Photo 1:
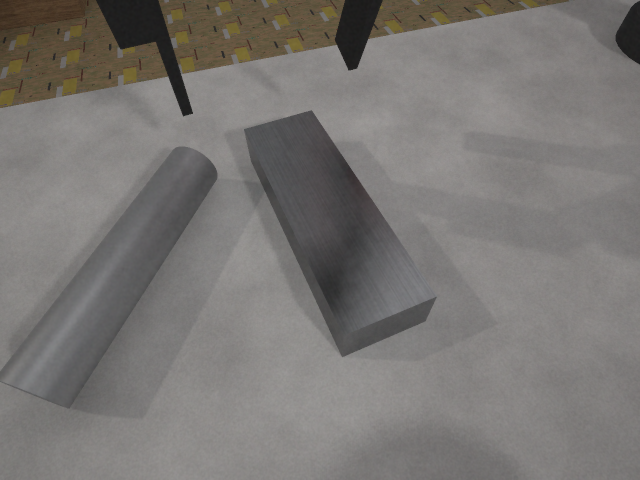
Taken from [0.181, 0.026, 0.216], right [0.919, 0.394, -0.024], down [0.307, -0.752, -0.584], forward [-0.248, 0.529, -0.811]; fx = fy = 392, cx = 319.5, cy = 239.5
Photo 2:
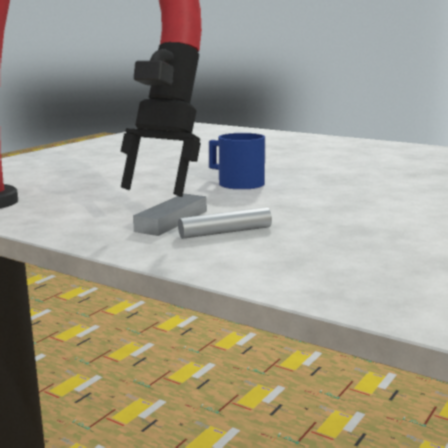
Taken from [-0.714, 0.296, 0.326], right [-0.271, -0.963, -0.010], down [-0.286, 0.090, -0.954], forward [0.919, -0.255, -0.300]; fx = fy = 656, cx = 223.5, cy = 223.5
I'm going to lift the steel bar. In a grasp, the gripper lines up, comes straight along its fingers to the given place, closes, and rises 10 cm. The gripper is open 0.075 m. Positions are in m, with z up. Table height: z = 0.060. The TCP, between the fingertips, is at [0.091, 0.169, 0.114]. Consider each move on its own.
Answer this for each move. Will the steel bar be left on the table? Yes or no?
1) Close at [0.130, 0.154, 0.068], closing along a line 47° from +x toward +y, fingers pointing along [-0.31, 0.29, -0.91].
No
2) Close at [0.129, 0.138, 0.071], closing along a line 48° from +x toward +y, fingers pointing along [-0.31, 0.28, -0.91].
No
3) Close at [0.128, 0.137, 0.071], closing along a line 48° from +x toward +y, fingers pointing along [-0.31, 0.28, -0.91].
No
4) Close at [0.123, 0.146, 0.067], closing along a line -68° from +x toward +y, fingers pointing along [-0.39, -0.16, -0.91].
Yes
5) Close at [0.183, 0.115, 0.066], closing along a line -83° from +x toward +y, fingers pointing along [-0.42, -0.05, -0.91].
Yes
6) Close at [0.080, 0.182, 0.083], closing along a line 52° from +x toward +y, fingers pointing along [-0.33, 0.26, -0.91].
Yes
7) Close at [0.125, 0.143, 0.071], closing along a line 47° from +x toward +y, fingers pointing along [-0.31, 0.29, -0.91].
No
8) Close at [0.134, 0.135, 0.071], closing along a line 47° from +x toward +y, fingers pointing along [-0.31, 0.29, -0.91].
No
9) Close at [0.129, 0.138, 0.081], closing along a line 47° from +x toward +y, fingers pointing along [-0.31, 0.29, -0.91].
No
